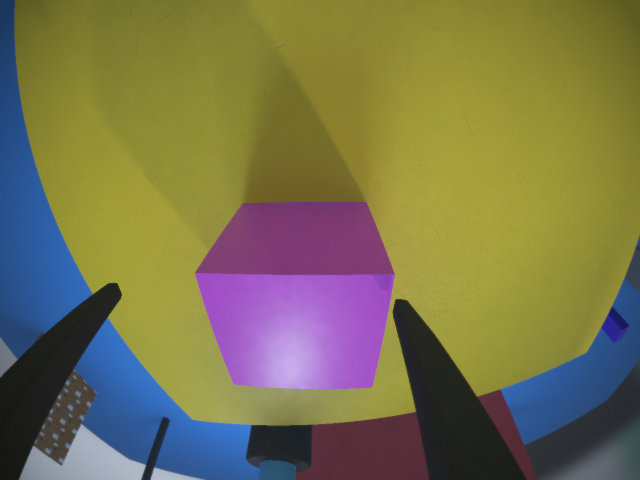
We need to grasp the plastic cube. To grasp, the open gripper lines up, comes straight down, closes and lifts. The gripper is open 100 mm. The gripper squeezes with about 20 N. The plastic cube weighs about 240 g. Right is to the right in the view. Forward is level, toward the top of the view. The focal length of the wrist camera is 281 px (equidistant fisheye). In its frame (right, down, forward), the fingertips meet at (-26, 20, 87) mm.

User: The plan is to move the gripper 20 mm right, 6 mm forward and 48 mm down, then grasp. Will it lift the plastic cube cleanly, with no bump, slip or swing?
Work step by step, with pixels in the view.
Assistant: Open fingertips: (203, 221) and (413, 226)
Their height above the table: 20 mm
Way in: clear.
The fingers overlap it by 45 mm from their tips.
Width at the pads: 64 mm
Once gripped, the pads press on it head-on.
Weight: about 240 g
Center of mass: (302, 291), 31 mm horizontally from the middle of where it's gripped
The pads can hold that.
Answer: Yes.

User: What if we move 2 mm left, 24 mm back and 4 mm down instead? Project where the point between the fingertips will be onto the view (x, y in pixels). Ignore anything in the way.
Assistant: (247, 341)

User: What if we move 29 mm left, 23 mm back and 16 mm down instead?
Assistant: (195, 314)

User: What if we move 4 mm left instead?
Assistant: (227, 301)
